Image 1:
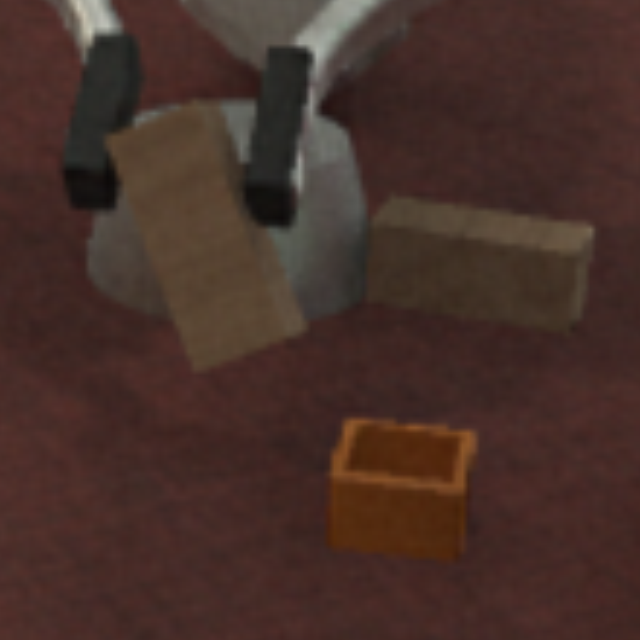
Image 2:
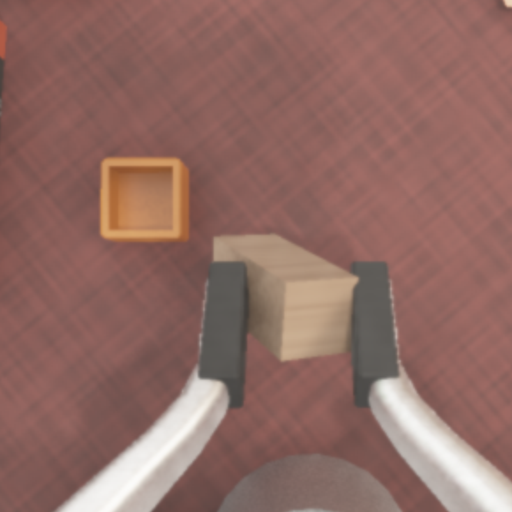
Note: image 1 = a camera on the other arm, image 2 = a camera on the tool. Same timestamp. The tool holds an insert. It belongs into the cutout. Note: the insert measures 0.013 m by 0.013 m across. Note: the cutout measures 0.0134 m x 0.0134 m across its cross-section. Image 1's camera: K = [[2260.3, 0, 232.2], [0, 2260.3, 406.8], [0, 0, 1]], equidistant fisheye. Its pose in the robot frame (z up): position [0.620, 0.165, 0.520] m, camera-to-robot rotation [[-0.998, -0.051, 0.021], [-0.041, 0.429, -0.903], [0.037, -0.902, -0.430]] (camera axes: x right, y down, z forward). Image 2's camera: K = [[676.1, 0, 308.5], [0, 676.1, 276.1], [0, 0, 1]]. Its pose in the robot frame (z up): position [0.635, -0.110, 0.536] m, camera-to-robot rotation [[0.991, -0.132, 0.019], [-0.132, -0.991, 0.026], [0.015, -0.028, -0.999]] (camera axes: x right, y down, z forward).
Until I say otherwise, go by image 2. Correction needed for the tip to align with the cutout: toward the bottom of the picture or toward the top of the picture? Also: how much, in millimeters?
Up, 15 mm
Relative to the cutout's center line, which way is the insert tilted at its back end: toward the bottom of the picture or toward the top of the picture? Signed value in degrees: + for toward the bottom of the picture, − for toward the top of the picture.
17.1
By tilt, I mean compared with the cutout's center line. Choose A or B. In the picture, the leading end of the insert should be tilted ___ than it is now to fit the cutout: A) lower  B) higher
A
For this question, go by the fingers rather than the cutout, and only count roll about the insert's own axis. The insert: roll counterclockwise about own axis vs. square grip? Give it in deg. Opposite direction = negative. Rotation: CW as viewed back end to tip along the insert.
-4.6
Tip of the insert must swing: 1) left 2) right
2
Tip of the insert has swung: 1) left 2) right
1
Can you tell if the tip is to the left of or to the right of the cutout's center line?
Right
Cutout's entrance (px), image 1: (404, 452)
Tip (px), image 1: (251, 350)
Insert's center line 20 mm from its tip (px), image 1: (196, 207)
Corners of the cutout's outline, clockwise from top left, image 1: (357, 423), (462, 434), (453, 482), (343, 470)
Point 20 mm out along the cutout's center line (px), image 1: (415, 303)
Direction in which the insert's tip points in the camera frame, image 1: [0.36, 0.93, 0.04]
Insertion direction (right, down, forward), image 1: [-0.04, 0.90, 0.43]
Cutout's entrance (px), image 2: (140, 198)
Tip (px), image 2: (243, 266)
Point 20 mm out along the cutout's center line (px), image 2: (114, 181)
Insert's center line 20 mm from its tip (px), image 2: (286, 296)
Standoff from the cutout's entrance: 5 mm
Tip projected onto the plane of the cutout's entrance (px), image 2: (245, 267)
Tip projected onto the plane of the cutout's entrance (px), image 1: (250, 385)
